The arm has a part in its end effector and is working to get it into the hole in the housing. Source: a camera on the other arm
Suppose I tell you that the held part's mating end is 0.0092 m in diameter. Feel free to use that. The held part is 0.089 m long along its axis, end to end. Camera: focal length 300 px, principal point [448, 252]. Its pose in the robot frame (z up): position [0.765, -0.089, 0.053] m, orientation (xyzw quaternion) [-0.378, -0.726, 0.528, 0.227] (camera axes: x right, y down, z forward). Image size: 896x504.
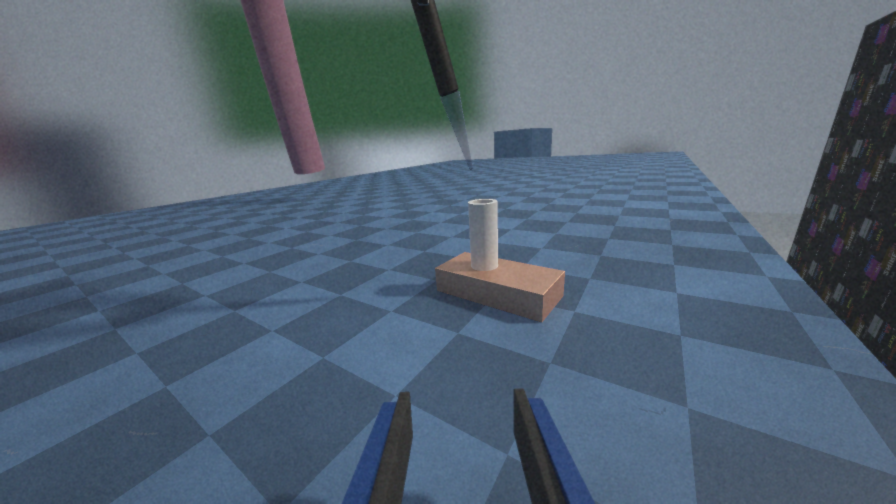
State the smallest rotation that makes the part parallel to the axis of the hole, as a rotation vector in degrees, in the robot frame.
[-6, -15, 0]
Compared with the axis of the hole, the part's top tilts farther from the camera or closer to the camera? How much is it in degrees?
10° closer
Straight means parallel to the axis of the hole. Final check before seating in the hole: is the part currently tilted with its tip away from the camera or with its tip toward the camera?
It is tilted with its tip 10° away from the camera.
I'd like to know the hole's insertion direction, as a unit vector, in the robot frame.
[0.00, 0.00, -1.00]
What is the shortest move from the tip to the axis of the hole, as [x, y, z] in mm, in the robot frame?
[-10.8, -0.5, 0.0]
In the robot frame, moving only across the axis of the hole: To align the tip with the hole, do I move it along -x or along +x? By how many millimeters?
11 mm -x
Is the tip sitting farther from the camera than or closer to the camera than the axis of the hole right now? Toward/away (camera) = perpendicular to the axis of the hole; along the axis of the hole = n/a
Closer
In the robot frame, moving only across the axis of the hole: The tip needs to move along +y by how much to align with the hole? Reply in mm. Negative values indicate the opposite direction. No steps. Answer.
-1
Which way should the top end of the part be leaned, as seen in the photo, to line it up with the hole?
Right
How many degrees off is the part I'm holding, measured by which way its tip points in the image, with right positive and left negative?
13°
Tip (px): [471, 169]
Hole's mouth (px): [482, 201]
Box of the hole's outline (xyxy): [472, 199, 493, 203]
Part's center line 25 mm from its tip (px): [456, 118]
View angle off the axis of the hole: 79°
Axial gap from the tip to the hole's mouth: 19 mm
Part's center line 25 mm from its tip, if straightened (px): [469, 116]
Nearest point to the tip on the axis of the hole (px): [481, 166]
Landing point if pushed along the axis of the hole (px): [472, 205]
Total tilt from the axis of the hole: 17°
